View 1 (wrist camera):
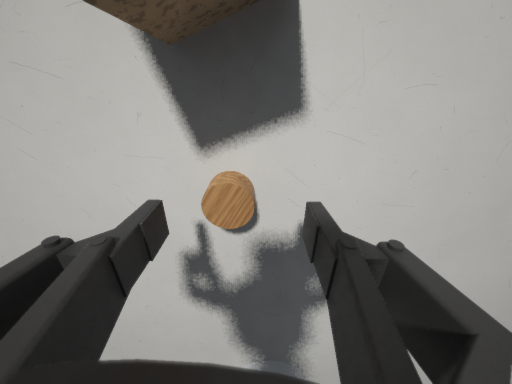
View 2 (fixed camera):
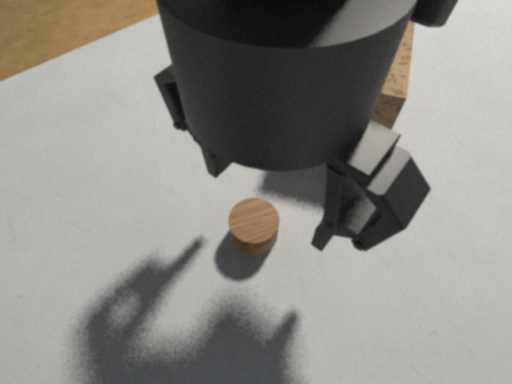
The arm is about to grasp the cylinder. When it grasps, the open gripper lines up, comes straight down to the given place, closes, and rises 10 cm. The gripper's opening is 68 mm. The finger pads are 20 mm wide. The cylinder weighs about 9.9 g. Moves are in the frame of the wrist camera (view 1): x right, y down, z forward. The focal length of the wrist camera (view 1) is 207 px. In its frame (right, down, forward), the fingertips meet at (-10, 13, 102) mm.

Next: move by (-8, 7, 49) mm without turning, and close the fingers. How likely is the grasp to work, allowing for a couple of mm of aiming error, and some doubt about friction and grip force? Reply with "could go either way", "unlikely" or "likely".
unlikely

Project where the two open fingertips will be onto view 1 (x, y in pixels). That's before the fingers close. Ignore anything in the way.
(184, 219) and (277, 220)

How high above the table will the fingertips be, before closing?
3 mm
